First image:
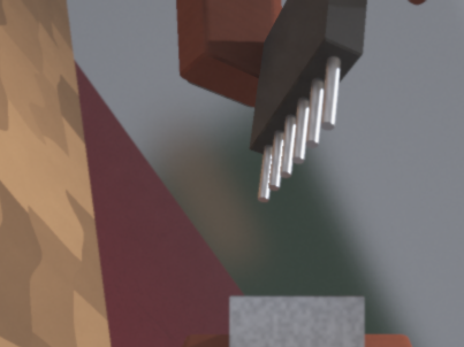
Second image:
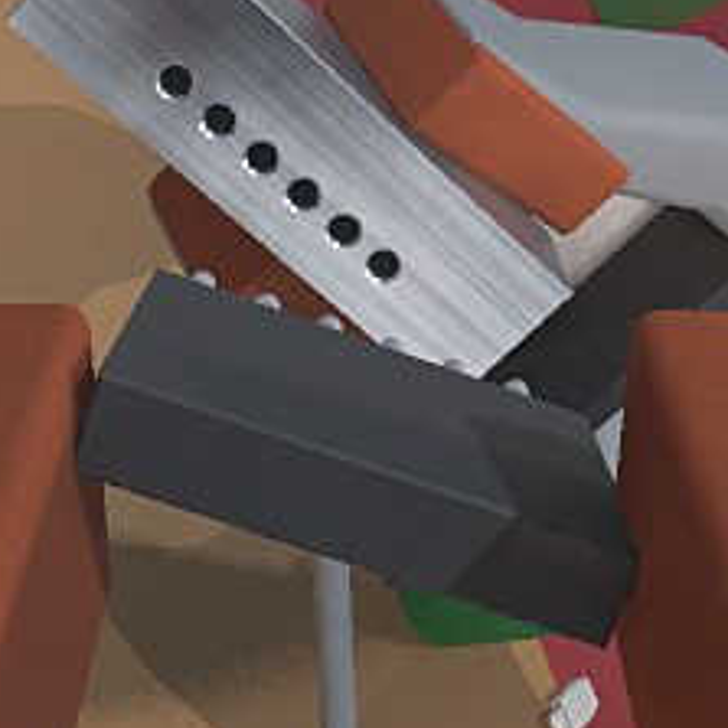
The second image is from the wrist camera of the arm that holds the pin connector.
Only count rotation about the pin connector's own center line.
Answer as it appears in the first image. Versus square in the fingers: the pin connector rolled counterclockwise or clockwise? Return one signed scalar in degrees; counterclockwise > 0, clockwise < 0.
19
